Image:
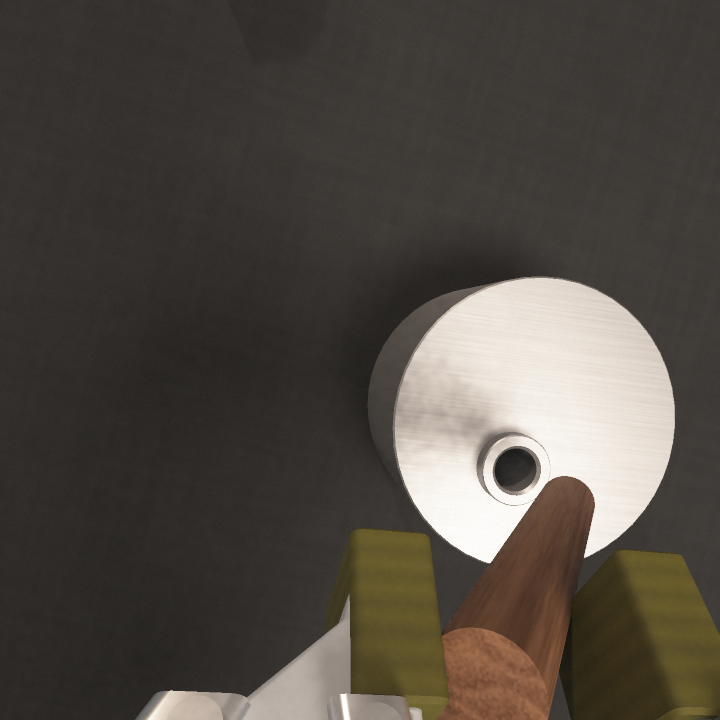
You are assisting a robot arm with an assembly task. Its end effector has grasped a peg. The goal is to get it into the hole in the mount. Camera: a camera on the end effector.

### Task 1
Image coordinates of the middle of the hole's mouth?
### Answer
x=516, y=470

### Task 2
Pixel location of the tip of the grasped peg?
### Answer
x=566, y=502

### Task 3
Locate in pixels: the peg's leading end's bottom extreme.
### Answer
x=566, y=528

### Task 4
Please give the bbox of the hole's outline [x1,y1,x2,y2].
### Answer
[495, 449, 537, 492]

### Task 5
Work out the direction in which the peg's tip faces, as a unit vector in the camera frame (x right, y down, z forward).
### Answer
[0.41, 0.02, 0.91]

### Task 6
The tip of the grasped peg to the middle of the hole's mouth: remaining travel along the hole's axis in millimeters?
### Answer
30.2 mm

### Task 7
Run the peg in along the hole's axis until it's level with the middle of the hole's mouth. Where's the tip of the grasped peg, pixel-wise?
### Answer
x=516, y=470

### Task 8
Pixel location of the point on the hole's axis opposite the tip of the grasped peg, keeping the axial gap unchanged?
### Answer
x=567, y=502

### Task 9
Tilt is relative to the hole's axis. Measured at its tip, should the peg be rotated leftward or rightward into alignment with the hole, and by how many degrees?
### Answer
Leftward, 32°

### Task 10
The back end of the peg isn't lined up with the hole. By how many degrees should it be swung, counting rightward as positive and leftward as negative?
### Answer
+32°

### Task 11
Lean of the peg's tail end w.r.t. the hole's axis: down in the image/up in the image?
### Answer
up

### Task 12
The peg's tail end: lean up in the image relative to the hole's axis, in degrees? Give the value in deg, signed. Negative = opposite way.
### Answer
4

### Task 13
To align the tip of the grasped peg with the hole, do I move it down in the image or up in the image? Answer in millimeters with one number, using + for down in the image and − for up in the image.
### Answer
0.0
